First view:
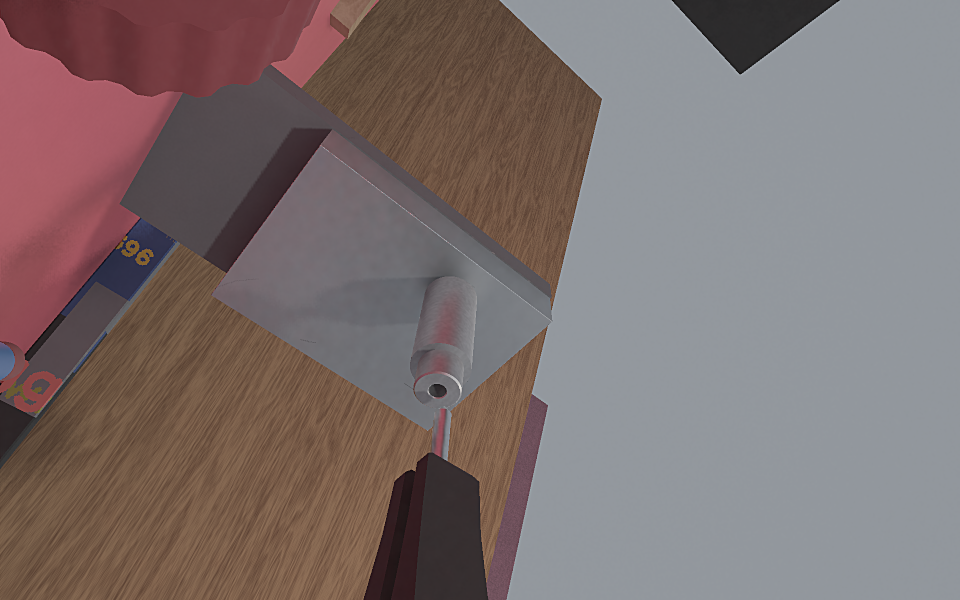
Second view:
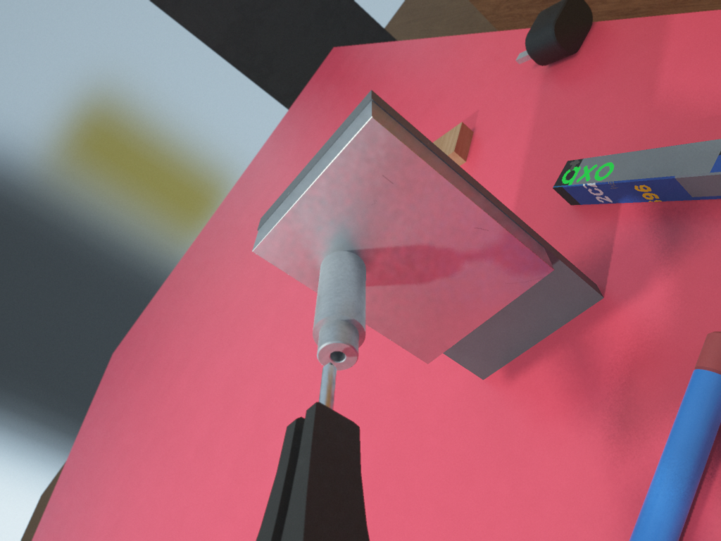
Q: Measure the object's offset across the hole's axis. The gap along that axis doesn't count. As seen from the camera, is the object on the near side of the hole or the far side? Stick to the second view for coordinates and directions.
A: near

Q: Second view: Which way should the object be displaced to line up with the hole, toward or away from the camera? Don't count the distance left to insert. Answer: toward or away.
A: away

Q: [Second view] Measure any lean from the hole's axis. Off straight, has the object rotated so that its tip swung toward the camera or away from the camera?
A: Away from the camera

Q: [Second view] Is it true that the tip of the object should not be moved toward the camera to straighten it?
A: No

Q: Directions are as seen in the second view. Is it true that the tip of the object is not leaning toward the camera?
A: Yes

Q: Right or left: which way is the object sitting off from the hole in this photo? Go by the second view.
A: left
